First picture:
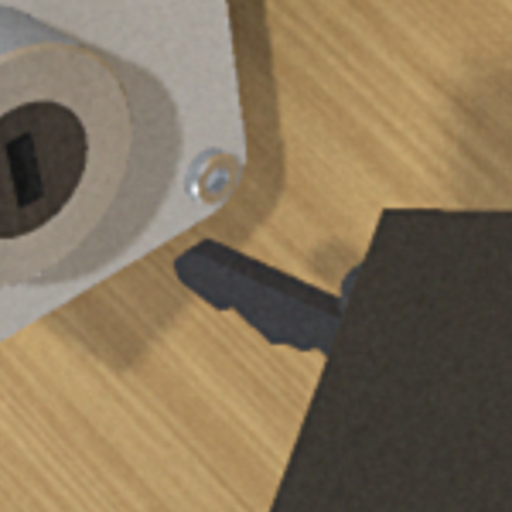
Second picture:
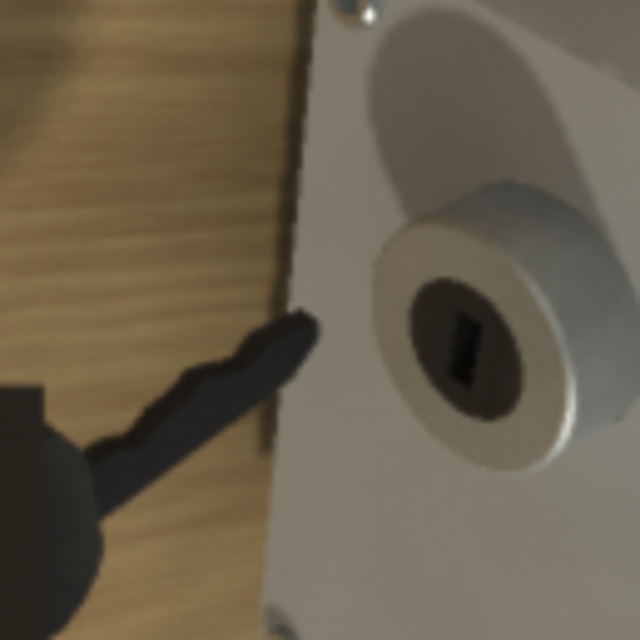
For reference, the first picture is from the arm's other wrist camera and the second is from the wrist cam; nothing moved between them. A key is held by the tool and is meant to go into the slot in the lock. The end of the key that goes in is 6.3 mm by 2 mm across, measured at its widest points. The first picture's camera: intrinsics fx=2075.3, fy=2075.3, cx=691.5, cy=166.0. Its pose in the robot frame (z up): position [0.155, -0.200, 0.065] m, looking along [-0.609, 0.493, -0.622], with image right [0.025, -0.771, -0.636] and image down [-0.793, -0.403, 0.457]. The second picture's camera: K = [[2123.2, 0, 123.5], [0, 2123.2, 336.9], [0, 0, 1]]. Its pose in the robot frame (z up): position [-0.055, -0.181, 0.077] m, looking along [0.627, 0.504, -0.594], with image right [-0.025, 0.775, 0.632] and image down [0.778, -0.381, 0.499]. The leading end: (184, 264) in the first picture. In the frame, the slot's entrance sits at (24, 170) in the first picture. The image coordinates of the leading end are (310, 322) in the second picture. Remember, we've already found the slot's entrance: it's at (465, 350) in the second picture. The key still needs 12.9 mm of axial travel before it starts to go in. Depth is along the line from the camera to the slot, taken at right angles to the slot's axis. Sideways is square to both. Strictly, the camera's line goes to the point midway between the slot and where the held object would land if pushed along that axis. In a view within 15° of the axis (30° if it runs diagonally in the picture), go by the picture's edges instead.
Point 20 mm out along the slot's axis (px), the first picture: (185, 276)
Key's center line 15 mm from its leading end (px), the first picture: (302, 320)
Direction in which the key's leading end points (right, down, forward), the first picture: [-0.75, -0.25, 0.61]
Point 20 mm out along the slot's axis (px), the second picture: (278, 453)
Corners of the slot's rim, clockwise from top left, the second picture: (459, 308), (482, 324), (471, 391), (448, 374)
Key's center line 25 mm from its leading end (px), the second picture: (57, 508)
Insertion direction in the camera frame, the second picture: [0.77, -0.38, 0.50]
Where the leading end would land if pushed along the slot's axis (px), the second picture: (429, 260)
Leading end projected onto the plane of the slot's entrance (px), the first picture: (85, 199)

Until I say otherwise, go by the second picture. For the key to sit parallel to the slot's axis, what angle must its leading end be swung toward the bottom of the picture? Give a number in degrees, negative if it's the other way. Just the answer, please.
+8

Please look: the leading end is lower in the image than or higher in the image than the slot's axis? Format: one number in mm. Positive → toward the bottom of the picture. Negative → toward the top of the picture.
-8

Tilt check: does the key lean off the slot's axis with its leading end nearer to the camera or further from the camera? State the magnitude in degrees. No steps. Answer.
Nearer, 8°

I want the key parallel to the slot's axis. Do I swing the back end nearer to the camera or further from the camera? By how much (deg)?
Nearer, 8°

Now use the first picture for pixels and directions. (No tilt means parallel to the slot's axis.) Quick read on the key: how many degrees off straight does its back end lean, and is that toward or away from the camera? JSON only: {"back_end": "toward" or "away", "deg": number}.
{"back_end": "toward", "deg": 10}
